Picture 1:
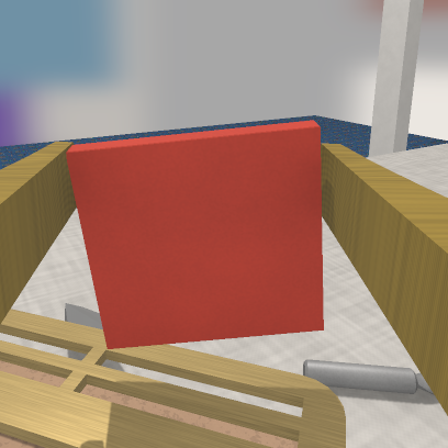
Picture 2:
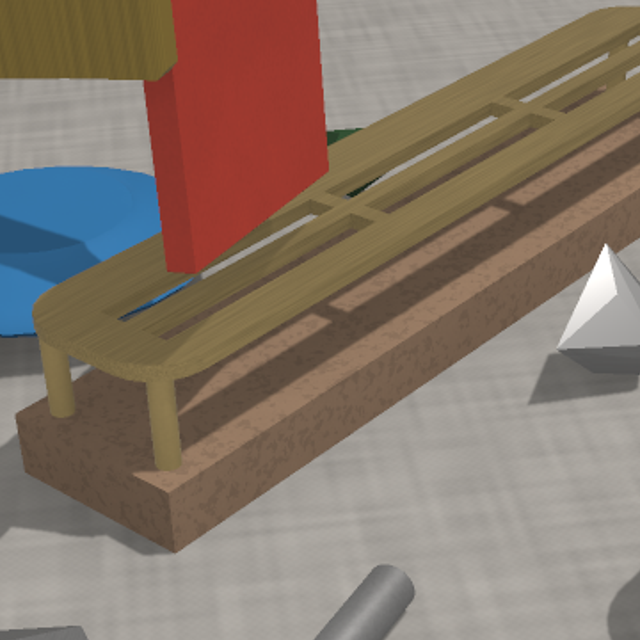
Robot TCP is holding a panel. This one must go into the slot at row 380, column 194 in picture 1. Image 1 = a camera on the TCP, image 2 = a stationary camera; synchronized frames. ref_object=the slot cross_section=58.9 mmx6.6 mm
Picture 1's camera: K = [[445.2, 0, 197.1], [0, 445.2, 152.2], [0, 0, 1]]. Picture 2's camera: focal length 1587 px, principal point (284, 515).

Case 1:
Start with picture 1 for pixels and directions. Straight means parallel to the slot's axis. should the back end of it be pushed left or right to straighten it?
right
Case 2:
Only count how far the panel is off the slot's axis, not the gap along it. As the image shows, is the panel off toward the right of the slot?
Yes
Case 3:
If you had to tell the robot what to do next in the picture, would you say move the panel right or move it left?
I'd say move it left.
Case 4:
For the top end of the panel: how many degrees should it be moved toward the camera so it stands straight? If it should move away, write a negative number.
-5°
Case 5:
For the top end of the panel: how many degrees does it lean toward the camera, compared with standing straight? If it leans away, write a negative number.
+5°
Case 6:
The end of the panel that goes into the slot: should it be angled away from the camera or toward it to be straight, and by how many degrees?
Toward the camera, 5°
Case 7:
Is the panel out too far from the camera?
Yes
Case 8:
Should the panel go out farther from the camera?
No
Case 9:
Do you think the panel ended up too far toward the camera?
No
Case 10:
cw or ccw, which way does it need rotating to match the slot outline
cw
